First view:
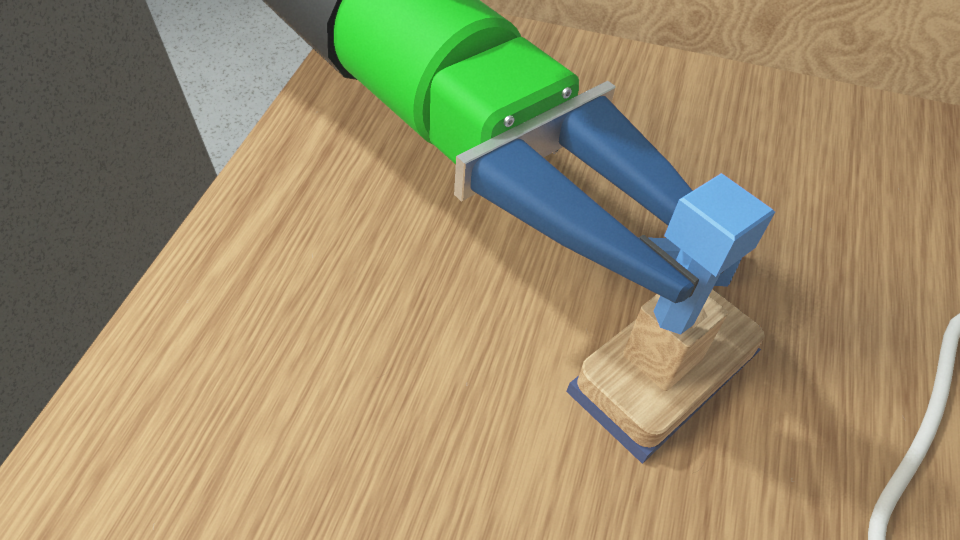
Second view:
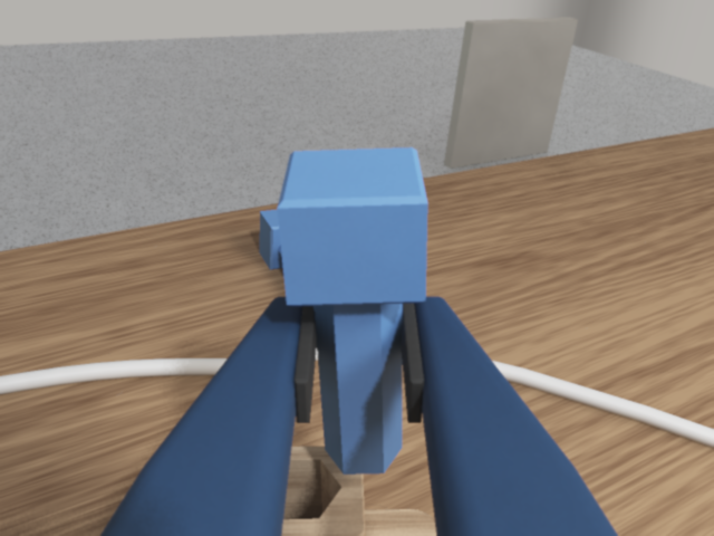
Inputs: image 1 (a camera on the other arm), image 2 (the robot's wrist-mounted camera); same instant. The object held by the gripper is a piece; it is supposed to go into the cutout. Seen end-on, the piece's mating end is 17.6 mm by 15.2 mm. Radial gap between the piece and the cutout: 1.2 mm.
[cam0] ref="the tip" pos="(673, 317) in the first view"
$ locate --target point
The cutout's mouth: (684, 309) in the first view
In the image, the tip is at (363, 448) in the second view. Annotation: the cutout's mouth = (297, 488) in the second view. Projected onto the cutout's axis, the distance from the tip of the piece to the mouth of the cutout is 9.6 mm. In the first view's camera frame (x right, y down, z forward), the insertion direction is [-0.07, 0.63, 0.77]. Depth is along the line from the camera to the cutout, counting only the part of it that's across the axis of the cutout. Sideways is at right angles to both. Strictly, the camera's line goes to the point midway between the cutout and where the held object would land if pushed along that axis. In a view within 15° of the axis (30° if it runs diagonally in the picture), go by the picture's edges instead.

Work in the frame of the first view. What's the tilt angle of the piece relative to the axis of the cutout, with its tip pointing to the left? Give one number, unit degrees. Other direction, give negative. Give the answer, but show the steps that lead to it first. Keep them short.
Tip at (673, 317)
50 mm back along its center line: (712, 236)
If it were straight, that would be at (710, 238)
The difference has a component of 1.3 px to the right
At about 2.78 px/mm, that's 1.3 / 2.78 = 0.5 mm
Its tail end leans asin(0.5 / 50) = 1° that way, so its tip points to the left
Final answer: 1

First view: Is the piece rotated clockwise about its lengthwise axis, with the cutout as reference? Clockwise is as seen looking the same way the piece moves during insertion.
yes

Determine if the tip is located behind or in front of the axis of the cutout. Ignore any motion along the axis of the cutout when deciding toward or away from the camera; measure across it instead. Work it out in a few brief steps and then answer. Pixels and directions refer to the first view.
The first view: tip at (673, 317), cutout at (684, 309)
The second view: tip at (363, 448), cutout at (297, 488)
Let g be the gap along the axis, d the offset away from the first view's camera, and s the offset to the right in the first view
s ≈ -2.9 mm
In the first view it looks -5.1 mm out along the axis: 0.66 g + 0.75 d = -5.1
In the second view it looks 15.4 mm across the axis (right is positive): -0.97 d - 0.25 s = 15.4
Solving: g = 9.5 mm, d = -15.1 mm
Final answer: in front

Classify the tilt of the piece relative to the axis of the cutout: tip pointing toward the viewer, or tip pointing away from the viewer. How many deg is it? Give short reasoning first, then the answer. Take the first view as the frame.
Tip at (673, 317)
50 mm back along its center line: (712, 236)
If it were straight, that would be at (710, 238)
The difference has a component of 2.9 px away from the viewer
At about 1.87 px/mm, that's 2.9 / 1.87 = 1.6 mm
Its tail end leans asin(1.6 / 50) = 2° that way, so its tip points toward the viewer
Final answer: toward, 2 degrees
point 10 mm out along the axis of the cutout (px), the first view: (691, 296)
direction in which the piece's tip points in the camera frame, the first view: [-0.10, 0.65, 0.75]
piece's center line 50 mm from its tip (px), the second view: (355, 255)
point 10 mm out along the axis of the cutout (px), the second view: (295, 456)
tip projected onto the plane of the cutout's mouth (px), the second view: (363, 479)
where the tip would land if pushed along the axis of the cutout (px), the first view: (667, 330)
